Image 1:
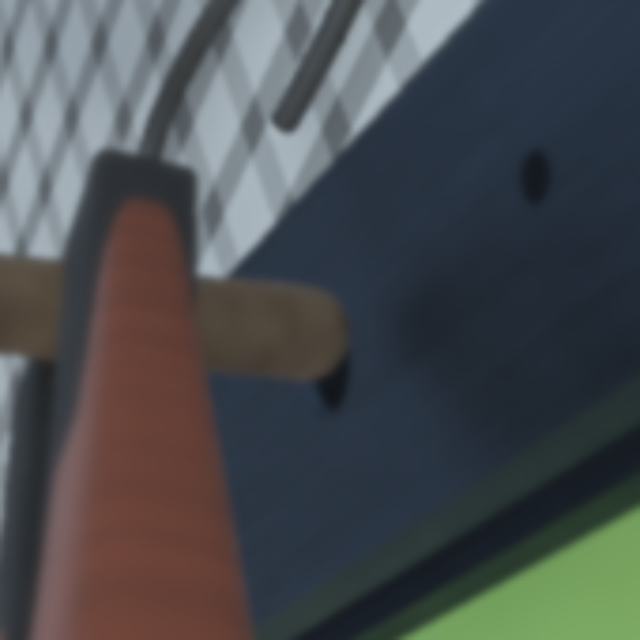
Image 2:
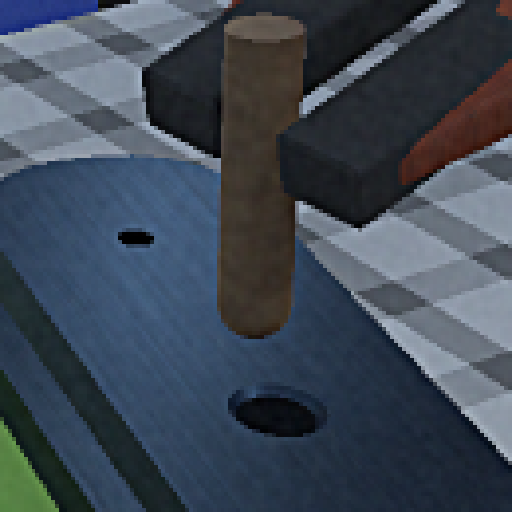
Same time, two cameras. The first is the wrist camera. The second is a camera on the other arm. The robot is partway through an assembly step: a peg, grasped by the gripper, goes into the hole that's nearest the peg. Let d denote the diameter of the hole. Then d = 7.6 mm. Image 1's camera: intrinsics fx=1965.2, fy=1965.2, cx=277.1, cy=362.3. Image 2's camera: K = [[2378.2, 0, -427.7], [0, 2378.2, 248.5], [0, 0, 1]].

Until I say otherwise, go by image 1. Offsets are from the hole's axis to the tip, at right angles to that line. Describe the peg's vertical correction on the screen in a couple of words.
Move it down
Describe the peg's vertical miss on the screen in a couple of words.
Too far up
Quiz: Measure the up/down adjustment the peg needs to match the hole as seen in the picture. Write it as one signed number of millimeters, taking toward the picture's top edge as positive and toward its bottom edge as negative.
-2.1 mm
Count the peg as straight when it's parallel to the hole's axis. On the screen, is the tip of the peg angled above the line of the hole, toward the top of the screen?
No
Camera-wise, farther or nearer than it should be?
Nearer
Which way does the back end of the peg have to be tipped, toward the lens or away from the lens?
Away from the lens
